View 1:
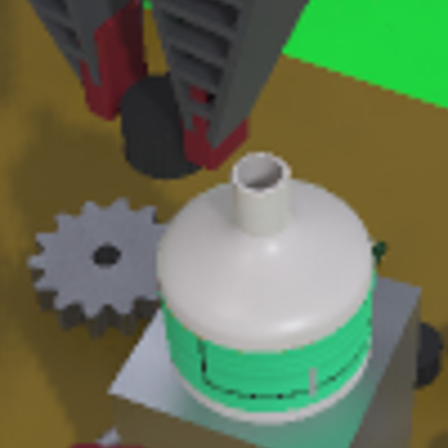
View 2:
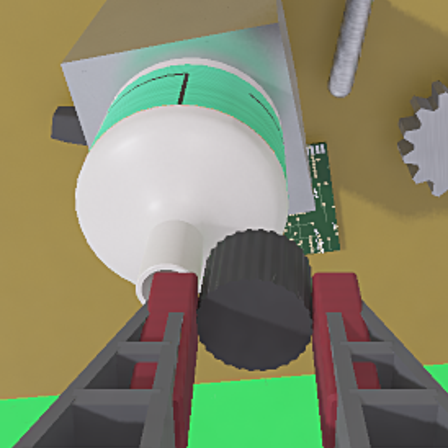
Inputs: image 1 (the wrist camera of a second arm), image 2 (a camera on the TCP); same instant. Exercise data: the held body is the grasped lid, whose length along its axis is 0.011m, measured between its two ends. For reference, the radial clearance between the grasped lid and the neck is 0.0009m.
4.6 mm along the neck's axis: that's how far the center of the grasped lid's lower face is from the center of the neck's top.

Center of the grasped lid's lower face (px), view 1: [168, 147]
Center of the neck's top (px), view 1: [259, 172]
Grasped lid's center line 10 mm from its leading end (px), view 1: [166, 109]
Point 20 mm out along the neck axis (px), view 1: [255, 93]
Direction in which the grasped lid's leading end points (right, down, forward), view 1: [-0.05, 0.77, 0.64]
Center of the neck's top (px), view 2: [167, 290]
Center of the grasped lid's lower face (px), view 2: [258, 273]
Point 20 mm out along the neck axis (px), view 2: [149, 390]
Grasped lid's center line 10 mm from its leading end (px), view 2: [254, 320]
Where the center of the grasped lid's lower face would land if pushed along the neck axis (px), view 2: [258, 254]
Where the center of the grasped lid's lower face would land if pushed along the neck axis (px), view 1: [170, 164]

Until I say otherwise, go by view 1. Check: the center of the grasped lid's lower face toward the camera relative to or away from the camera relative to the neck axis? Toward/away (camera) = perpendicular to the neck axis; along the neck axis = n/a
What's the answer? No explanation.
Away

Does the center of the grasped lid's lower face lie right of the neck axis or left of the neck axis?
Left

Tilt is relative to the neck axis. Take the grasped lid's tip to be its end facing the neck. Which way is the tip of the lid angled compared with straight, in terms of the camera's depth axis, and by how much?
Away from the camera, 2°

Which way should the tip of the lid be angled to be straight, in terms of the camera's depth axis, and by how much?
Toward the camera, 2°

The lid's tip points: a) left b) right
a

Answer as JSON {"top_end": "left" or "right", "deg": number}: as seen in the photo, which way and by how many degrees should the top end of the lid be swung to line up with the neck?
{"top_end": "left", "deg": 3}

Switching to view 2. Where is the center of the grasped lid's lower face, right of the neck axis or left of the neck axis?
Right

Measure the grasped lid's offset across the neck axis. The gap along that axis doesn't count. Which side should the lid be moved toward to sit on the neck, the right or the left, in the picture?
left
